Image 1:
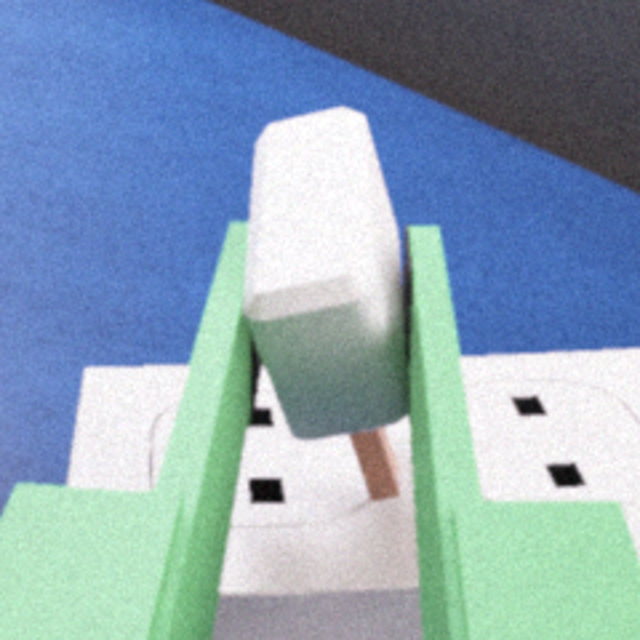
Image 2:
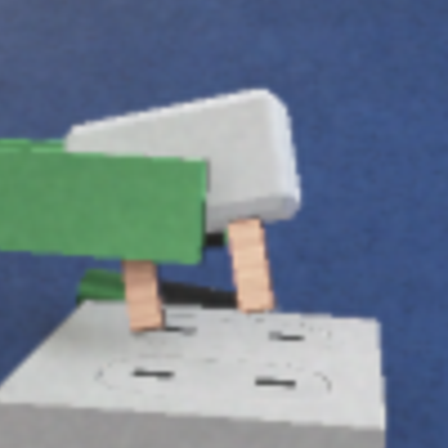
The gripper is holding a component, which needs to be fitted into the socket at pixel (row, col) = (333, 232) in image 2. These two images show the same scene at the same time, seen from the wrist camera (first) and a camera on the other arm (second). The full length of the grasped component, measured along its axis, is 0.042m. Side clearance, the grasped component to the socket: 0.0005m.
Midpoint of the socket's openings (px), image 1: (261, 452)
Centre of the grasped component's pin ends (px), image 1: (382, 431)
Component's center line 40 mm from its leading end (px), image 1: (309, 205)
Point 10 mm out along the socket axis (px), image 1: (261, 391)
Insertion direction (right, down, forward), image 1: [-0.01, 0.95, 0.31]
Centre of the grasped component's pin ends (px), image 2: (203, 321)
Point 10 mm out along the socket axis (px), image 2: (234, 285)
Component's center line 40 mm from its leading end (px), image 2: (175, 124)
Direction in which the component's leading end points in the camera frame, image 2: [0.13, 0.99, -0.01]
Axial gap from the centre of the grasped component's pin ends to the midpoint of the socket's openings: 5.3 mm
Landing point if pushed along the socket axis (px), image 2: (202, 348)
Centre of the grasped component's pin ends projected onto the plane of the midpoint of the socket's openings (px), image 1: (381, 463)

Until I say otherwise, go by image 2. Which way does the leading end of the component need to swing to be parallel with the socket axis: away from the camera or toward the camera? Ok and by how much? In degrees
Away, 18°

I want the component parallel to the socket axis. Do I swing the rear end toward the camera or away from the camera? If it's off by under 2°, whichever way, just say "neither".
Toward

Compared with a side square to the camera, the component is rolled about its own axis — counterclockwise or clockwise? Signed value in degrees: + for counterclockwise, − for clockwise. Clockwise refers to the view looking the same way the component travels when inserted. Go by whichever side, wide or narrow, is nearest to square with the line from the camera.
-13

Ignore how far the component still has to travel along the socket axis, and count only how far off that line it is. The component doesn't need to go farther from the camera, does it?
Yes, it does.

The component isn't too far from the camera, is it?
No, it isn't.

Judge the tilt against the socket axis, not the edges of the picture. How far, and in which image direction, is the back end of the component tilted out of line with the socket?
11° to the left

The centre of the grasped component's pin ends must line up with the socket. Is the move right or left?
Right

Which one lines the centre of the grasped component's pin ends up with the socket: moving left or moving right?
Right

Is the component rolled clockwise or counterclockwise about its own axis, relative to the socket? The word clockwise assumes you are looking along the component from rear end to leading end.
Clockwise

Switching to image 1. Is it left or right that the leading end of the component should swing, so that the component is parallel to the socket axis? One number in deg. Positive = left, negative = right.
+16

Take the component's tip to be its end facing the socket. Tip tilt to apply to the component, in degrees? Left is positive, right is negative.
+16°
